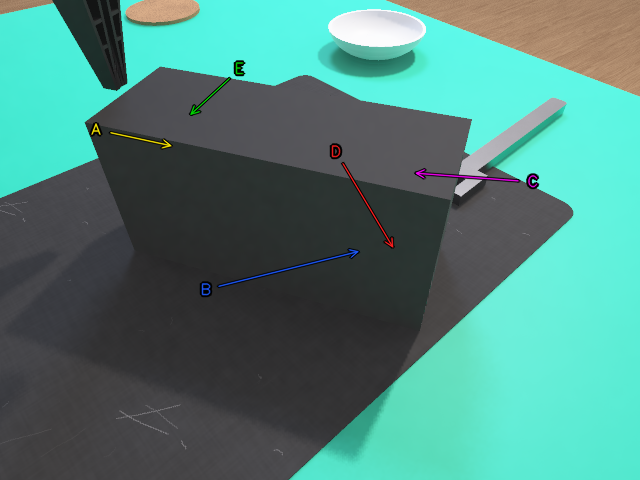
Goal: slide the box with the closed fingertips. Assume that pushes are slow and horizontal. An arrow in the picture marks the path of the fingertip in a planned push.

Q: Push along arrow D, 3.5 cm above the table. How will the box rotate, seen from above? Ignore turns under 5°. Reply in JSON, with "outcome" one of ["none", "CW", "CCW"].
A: {"outcome": "CW"}
